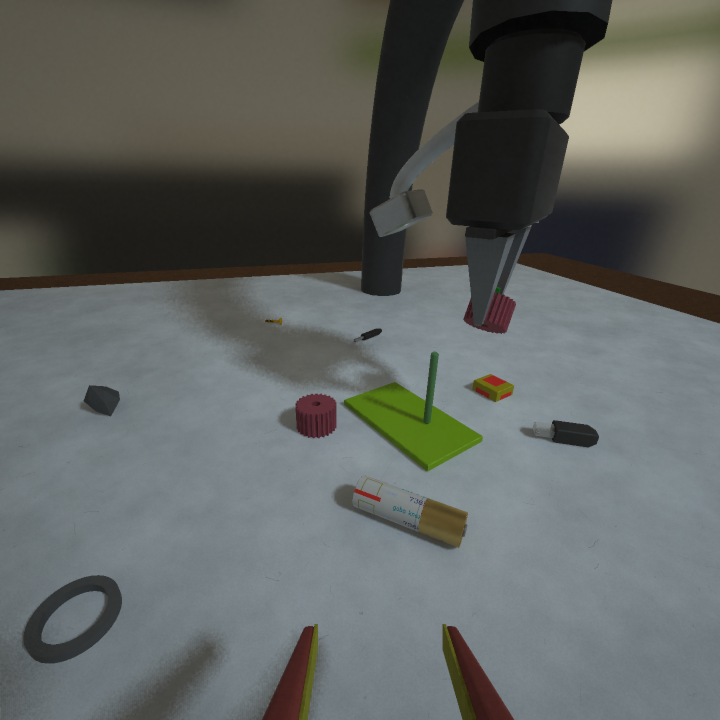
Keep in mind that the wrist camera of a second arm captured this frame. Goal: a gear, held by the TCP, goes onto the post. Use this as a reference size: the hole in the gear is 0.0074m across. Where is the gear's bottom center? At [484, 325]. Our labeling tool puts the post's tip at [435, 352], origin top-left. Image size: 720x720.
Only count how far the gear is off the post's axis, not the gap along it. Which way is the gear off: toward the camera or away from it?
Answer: Away from the camera, 22.8 mm.
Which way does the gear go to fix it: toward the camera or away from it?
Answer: Toward the camera, 22.8 mm.
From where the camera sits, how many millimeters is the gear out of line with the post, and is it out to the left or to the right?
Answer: 35.3 mm, to the right
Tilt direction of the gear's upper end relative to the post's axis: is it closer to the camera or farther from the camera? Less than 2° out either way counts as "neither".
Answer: farther
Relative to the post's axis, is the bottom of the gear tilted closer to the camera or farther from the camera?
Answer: closer
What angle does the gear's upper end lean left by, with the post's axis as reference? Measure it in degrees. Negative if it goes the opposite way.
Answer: -11
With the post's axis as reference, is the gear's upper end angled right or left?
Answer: right
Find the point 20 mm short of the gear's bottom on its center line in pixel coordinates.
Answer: [492, 302]
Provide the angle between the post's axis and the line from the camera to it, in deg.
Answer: 66°
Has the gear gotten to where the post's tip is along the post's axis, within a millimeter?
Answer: no
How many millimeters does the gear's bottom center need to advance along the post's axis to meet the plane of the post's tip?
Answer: 19.3 mm
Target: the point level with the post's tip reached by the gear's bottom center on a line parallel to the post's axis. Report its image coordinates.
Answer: [480, 347]
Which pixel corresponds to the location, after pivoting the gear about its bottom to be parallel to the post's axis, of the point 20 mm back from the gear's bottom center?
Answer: [488, 301]
